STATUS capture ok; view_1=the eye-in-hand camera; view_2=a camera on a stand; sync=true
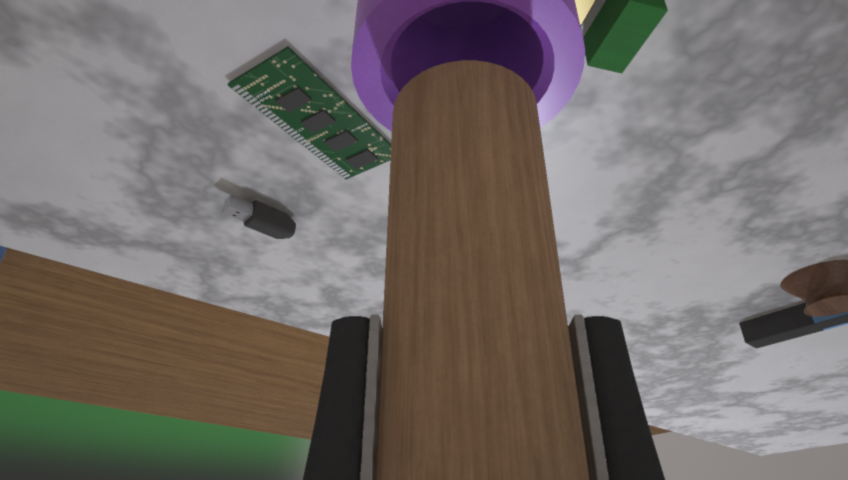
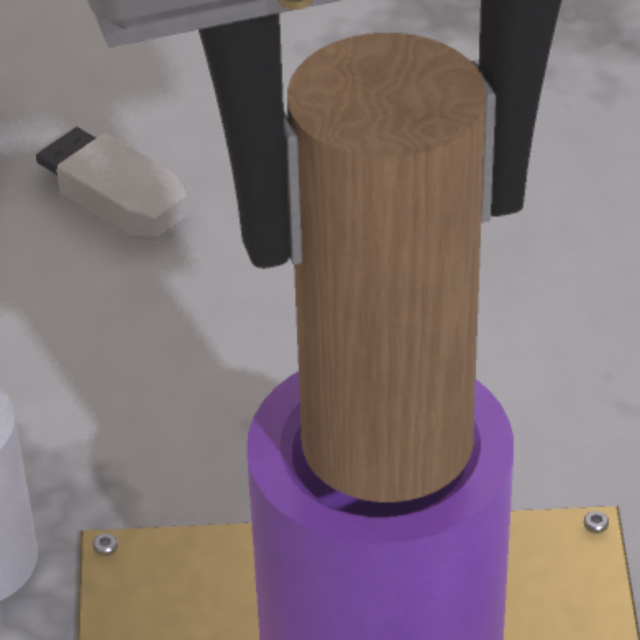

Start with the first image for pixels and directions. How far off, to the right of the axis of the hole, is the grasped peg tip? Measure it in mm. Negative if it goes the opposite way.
-1
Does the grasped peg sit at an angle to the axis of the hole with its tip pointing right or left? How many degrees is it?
0°
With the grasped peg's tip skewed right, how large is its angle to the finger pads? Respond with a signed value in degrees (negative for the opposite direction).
0
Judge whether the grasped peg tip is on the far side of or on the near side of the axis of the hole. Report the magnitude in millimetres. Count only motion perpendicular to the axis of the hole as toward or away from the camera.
far side, 5 mm
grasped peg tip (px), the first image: (464, 117)
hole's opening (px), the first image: (466, 75)
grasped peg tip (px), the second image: (387, 438)
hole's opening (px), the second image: (380, 443)
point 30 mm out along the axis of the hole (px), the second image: (379, 318)
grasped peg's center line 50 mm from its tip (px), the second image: (386, 216)
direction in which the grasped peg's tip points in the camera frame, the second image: [0.02, 0.65, 0.76]
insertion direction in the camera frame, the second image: [0.02, 0.65, 0.76]
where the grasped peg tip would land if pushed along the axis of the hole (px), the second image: (387, 464)
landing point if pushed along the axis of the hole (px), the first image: (463, 94)
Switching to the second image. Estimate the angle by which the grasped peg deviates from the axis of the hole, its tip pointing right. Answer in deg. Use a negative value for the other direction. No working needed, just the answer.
0
